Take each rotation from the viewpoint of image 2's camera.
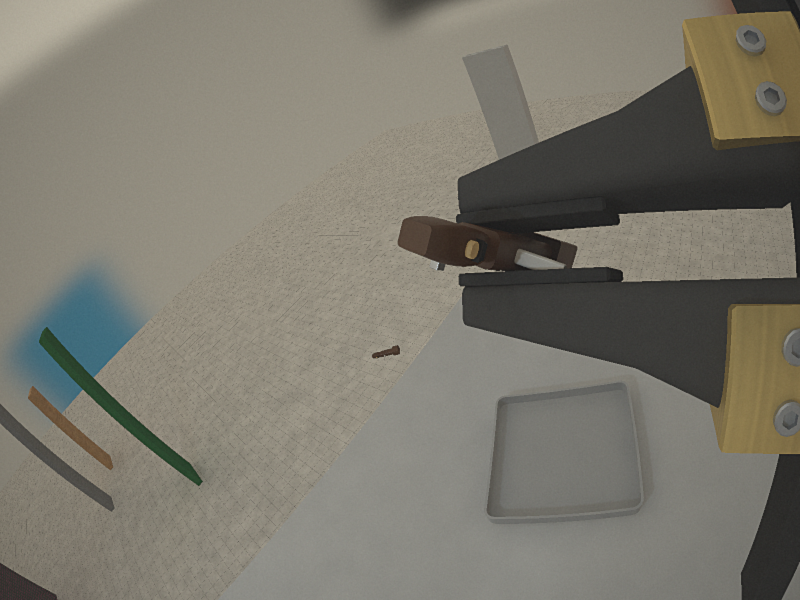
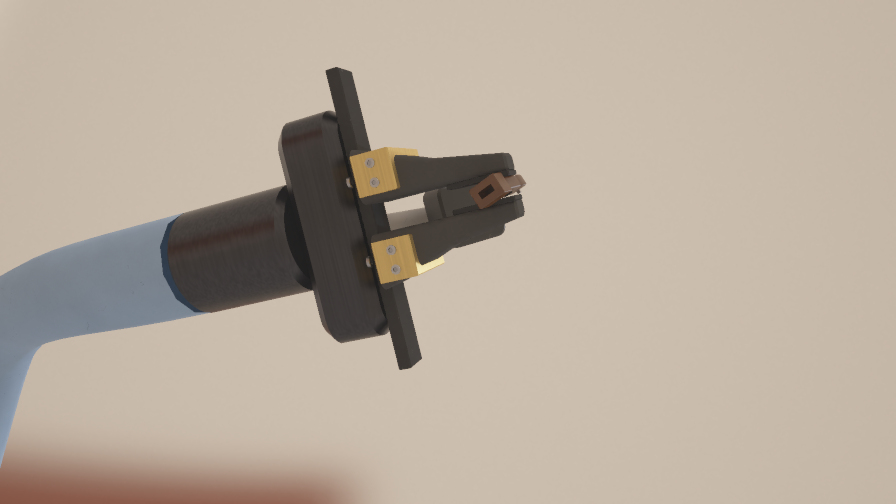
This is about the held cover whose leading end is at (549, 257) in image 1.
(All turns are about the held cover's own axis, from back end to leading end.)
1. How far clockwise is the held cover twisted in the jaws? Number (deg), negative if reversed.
-20.6
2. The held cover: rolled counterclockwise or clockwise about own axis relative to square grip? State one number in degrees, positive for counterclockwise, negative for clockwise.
+20.6
